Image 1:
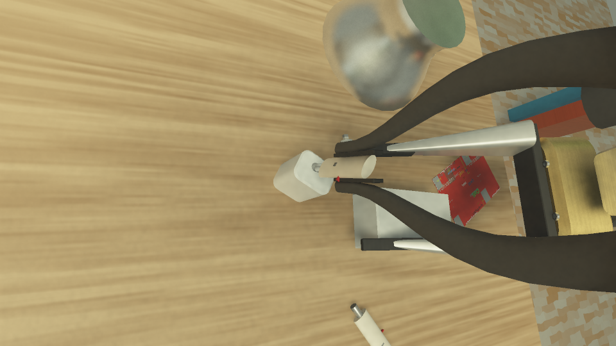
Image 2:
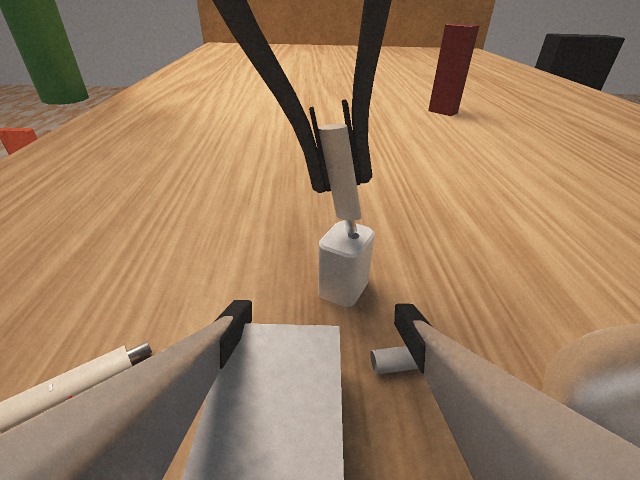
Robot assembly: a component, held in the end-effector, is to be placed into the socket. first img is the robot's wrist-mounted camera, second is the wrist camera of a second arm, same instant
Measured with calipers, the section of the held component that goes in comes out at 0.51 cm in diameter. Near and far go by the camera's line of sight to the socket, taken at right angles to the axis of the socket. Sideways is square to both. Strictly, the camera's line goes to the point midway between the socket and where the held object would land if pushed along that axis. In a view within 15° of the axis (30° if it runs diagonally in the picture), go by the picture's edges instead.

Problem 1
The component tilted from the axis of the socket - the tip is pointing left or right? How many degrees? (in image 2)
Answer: 13° right

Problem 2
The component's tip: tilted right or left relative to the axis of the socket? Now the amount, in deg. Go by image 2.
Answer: 13° right

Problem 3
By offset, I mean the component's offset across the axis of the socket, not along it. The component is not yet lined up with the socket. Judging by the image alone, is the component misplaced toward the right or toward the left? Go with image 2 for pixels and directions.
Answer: Toward the left

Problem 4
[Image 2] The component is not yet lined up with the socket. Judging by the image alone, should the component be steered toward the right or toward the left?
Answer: Toward the right

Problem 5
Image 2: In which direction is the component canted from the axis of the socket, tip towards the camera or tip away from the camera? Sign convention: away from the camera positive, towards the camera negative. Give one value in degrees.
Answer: 0

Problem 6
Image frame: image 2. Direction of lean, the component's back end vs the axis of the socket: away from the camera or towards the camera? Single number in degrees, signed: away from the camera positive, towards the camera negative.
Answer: 0
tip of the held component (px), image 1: (318, 168)
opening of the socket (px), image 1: (315, 167)
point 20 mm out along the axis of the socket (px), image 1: (333, 158)
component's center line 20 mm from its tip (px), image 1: (335, 167)
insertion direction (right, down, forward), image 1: [-0.48, 0.22, 0.85]
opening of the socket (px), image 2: (353, 235)
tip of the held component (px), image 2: (351, 231)
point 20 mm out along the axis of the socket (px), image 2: (357, 198)
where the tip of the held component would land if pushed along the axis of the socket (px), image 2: (351, 235)
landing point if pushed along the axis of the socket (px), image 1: (316, 169)

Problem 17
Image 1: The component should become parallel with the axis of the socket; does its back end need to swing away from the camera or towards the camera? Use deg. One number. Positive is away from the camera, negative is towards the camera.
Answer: +7

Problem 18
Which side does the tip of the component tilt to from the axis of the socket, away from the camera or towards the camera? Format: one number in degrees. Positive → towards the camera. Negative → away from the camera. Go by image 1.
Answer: -7
